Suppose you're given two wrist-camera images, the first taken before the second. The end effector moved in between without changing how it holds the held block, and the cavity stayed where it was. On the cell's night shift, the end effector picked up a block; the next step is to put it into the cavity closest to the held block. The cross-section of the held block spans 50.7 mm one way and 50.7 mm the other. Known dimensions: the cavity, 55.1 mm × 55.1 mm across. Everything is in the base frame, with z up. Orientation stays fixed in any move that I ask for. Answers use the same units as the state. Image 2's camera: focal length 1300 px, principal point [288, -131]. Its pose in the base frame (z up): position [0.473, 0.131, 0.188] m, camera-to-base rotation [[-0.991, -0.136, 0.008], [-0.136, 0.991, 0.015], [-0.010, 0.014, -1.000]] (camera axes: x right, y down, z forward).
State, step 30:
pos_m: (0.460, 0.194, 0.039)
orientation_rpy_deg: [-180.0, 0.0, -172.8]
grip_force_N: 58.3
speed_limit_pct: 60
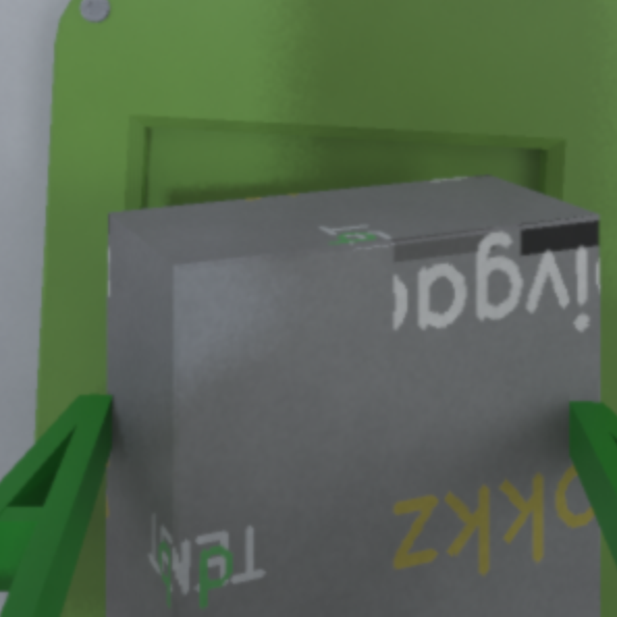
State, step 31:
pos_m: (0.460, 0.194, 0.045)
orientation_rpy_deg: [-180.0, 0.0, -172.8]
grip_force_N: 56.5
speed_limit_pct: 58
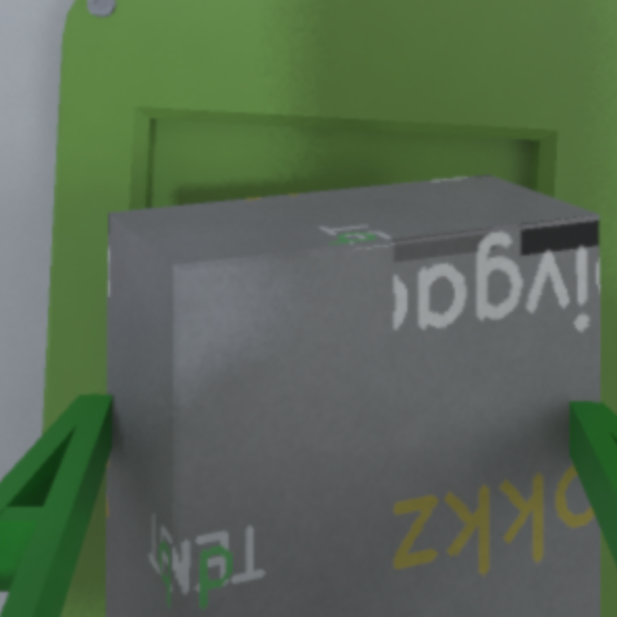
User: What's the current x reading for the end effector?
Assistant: 0.460
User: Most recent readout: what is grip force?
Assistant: 56.5 N
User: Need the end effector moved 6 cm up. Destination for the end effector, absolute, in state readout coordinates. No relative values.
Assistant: (0.460, 0.194, 0.105)
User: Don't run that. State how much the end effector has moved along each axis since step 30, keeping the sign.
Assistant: (0.000, 0.000, 0.006)
